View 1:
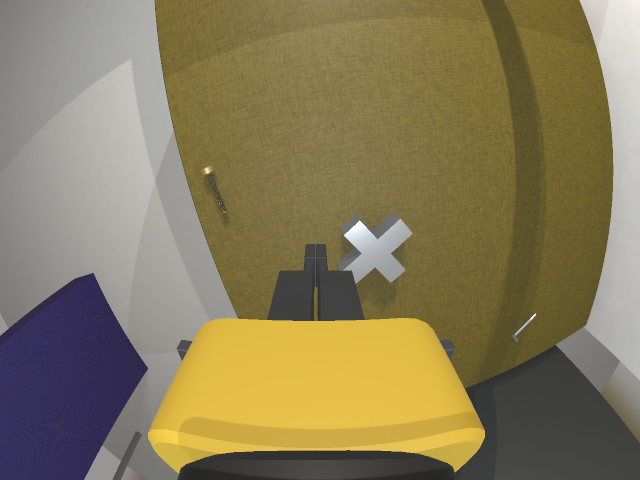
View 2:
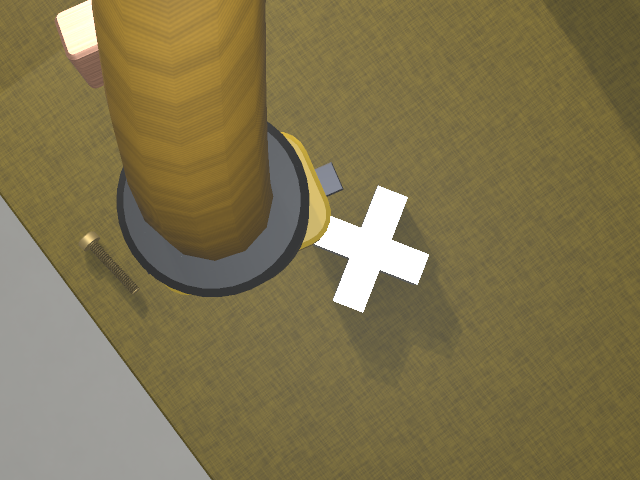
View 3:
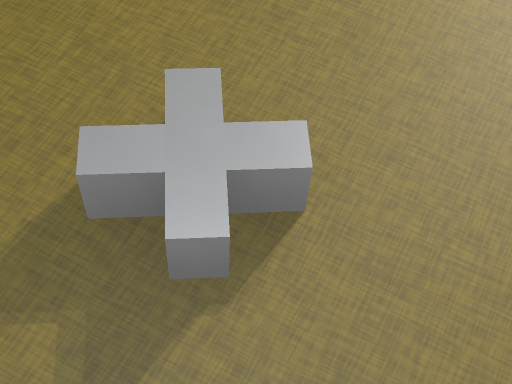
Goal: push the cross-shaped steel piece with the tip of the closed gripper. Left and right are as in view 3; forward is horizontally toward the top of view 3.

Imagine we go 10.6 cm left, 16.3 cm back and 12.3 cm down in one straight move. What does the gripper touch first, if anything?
Nothing
